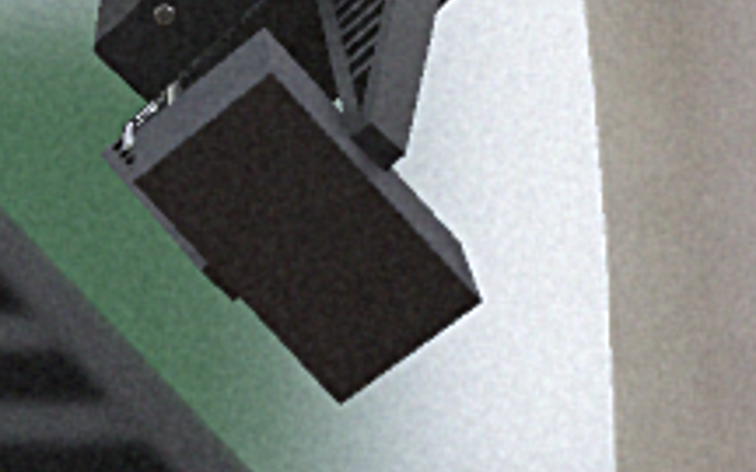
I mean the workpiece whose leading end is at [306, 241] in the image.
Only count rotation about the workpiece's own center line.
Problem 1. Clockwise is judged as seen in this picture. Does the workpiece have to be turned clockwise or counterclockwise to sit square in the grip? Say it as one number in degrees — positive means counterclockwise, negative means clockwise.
4
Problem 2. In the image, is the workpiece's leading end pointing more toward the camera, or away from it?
toward
